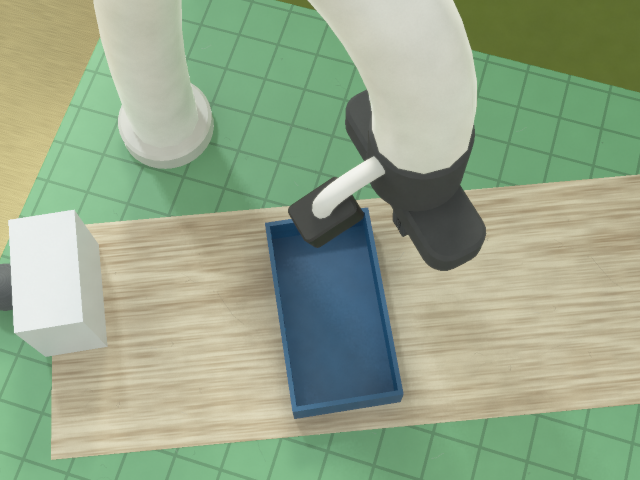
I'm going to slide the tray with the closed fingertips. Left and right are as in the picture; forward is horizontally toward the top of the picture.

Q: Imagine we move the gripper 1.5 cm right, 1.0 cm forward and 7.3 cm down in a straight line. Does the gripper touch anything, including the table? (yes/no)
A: no
